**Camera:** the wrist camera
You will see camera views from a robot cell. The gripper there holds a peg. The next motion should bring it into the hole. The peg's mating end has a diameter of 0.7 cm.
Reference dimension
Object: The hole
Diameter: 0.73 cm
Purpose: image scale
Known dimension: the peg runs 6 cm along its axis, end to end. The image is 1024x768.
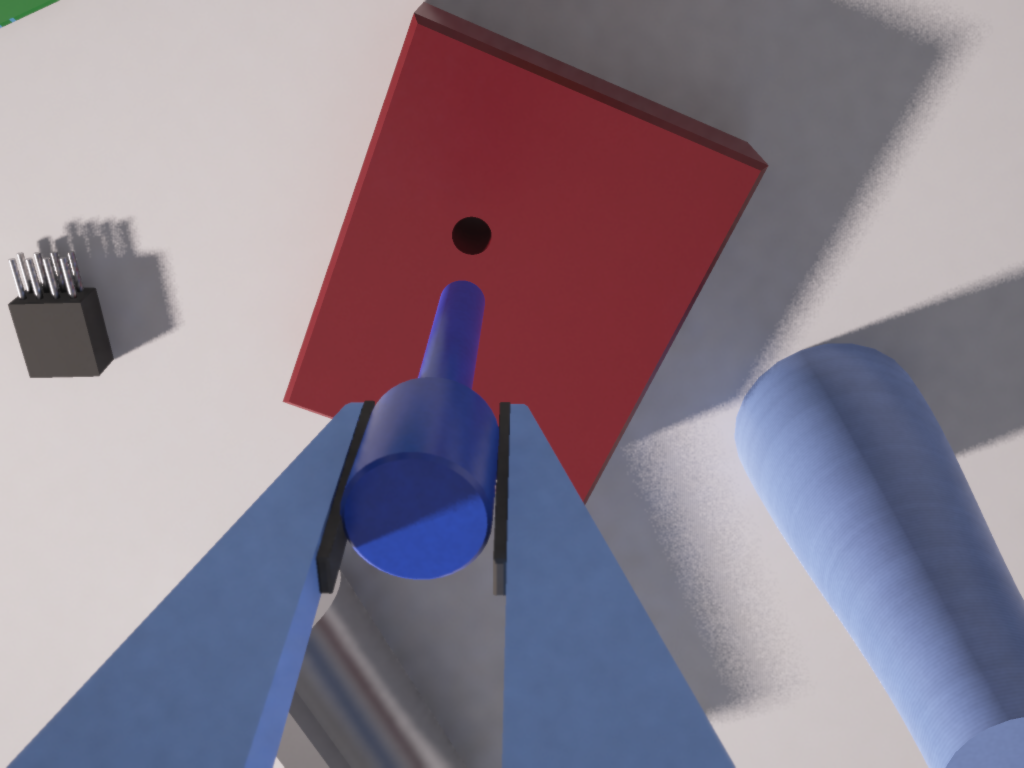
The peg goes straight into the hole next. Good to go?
Yes. It's lined up and straight, so push it straight in.
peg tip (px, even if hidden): (462,299)
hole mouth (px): (471,235)
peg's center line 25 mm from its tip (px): (448,368)
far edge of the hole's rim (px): (469,254)
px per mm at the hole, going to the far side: 5.2
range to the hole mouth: 17.5 cm
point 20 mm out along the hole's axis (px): (466,275)
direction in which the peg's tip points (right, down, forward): [0.03, -0.44, 0.90]
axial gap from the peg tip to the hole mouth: 31 mm
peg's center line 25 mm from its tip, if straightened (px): (452,372)
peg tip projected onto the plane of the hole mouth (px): (472,235)
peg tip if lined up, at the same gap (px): (462,300)
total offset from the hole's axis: 0 mm
